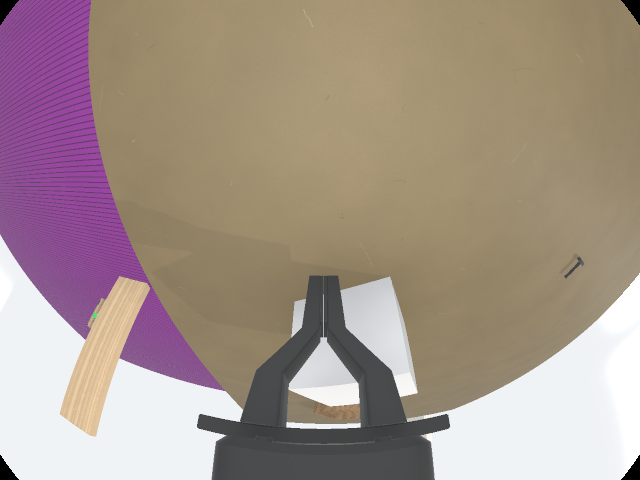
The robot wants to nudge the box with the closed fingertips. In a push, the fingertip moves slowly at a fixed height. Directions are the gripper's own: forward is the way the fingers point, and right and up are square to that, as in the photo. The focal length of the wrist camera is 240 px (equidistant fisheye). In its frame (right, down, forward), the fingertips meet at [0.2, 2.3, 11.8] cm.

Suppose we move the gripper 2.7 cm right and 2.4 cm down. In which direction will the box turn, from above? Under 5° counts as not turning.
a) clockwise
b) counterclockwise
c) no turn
a

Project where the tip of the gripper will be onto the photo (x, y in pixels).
[370, 310]

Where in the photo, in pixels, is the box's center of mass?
[358, 351]

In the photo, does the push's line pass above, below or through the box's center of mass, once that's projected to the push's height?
Above it
